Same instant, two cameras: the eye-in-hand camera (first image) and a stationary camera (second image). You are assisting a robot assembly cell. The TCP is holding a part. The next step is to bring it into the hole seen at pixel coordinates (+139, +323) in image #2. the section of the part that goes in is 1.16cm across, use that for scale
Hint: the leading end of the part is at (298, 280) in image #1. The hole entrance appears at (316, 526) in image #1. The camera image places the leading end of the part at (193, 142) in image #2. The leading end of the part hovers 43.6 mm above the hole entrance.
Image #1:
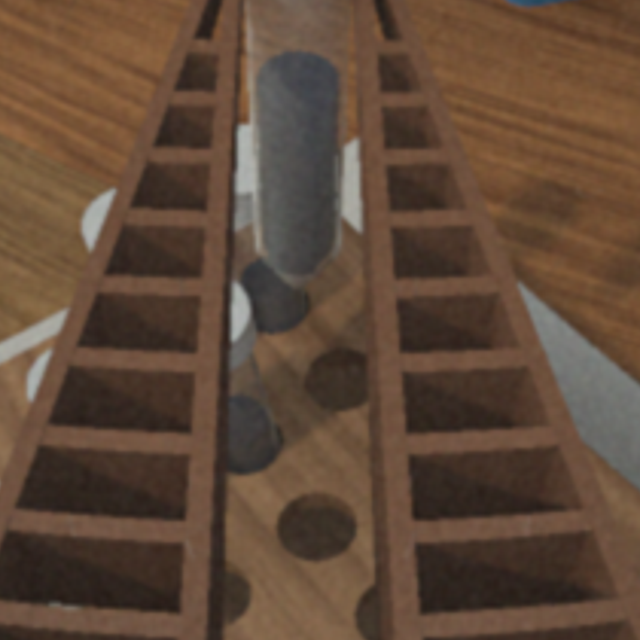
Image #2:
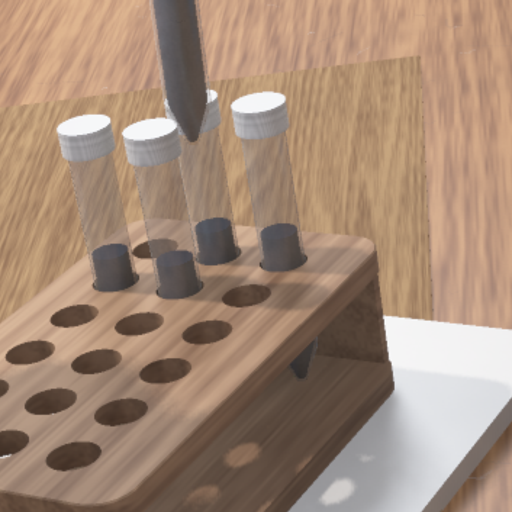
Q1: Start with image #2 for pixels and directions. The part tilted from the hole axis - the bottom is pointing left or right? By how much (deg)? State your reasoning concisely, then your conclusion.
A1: Bottom at (193, 142)
30 mm back along its center line: (178, 30)
If it were straight, that would be at (172, 26)
The difference has a component of 4.1 px right
At about 4.17 px/mm, that's 4.1 / 4.17 = 1.0 mm
Its upper end leans asin(1.0 / 30) = 2° that way, so its bottom points left
Answer: Left, 2°
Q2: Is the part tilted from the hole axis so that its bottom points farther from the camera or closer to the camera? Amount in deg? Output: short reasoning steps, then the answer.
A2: If it were straight, the part would be seen about 69° from end-on
It's seen about 63° from end-on
Its upper end leans 69 - 63 = 6° closer to the camera, so its bottom points farther from the camera
Answer: Farther, 6°
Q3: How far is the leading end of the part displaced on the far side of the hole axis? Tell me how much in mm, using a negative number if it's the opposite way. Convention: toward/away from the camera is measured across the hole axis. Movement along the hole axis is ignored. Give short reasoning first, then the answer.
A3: Image #2: bottom at (193, 142), hole at (139, 323)
Image #1: bottom at (298, 280), hole at (316, 526)
Let g be the gap along the axis, d the offset away from image #2's camera, and s the offset to the right in image #2
s ≈ 21.8 mm
In image #2 it looks 41.4 mm out along the axis: 0.9 g + 0.44 d - 0.01 s = 41.4
In image #1 it looks 6.9 mm across the axis (right is positive): -0.85 d + 0.53 s = 6.9
Solving: g = 43.6 mm, d = 5.5 mm
Answer: 5.5
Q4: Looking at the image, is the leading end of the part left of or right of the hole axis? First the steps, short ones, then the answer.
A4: Bottom at (193, 142), hole at (139, 323)
Gap along the axis ≈ 43.6 mm
Pushed straight in, it lands at (221, 299)
Its miss has a component of 85.0 px right
Scale that way ≈ 3.89 px/mm
Offset = 85.0 / 3.89 = 21.9 mm
Answer: Right
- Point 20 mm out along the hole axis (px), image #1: (303, 481)
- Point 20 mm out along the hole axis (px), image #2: (125, 253)
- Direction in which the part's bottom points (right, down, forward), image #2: [0.11, 0.82, 0.56]
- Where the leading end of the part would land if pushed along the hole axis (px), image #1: (325, 409)
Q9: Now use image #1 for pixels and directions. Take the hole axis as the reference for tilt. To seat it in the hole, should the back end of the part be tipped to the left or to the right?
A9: left
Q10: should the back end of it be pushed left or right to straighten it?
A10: left
